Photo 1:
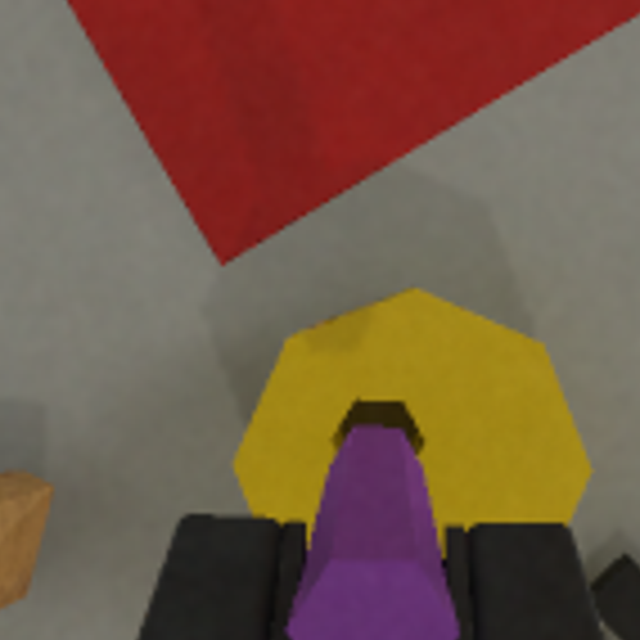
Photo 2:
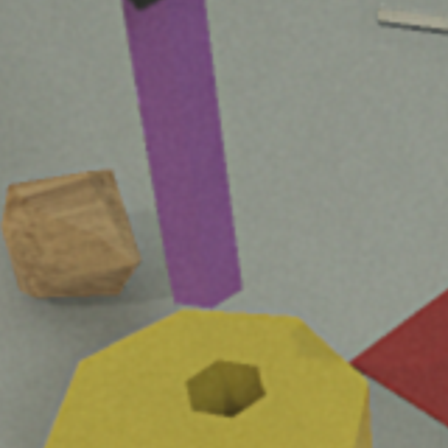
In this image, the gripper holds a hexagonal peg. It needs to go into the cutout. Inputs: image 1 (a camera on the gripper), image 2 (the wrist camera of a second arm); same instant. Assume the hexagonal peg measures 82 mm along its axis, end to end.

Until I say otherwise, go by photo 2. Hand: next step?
It's lined up and straight, so guide it straight in.
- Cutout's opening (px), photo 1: [378, 441]
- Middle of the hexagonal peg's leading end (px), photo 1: [376, 466]
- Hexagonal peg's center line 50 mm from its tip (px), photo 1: [374, 543]
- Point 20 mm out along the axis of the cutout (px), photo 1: [377, 460]
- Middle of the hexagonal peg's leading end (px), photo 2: [205, 283]
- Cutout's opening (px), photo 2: [225, 388]
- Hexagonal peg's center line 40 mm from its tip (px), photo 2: [172, 65]
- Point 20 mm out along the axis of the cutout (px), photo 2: [210, 297]
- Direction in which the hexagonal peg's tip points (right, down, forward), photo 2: [0.02, 0.63, 0.78]
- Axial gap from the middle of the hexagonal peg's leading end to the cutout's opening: 22.9 mm
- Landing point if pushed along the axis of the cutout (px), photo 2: [222, 388]
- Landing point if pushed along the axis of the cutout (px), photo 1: [377, 444]
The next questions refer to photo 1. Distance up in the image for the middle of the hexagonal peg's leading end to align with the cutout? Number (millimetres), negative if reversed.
0.4
